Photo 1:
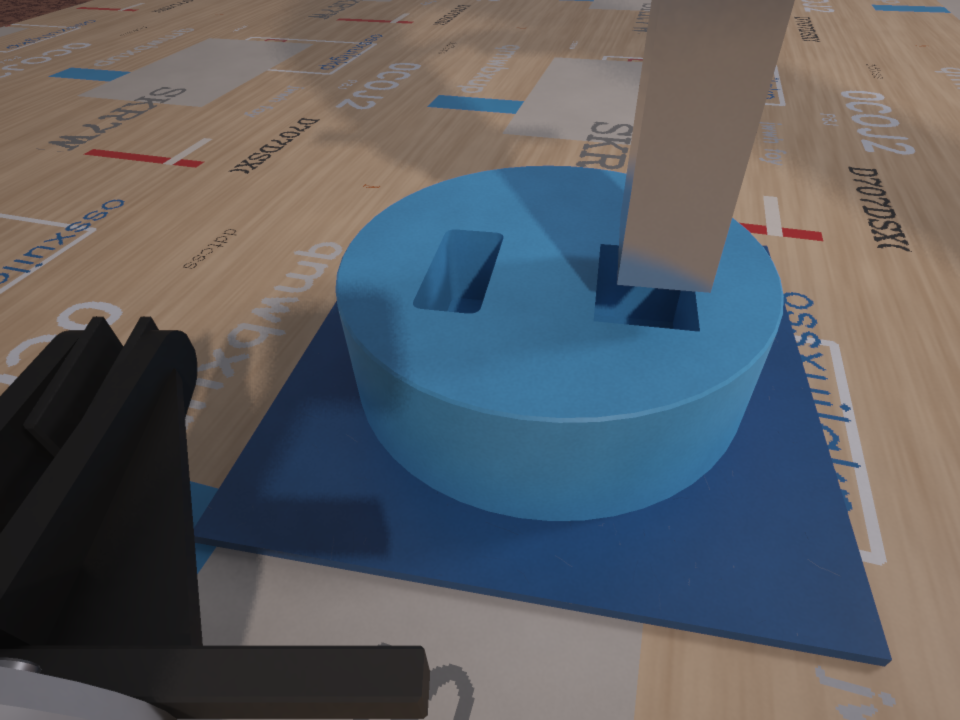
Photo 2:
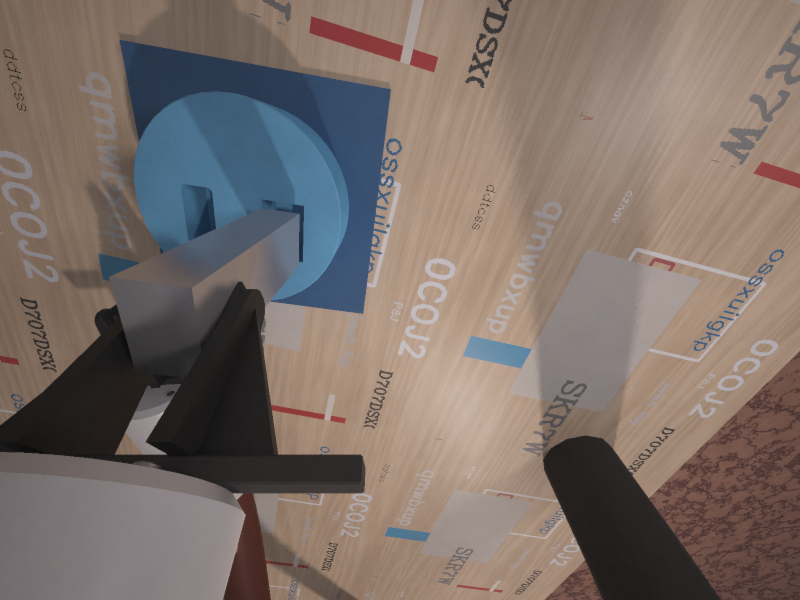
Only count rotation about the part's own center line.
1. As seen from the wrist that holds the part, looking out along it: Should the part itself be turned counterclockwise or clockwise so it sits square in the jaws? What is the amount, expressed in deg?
counterclockwise, 9°
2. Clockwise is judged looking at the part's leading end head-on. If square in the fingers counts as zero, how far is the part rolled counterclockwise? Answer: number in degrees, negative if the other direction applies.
+9
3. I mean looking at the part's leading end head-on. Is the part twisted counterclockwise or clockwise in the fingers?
counterclockwise
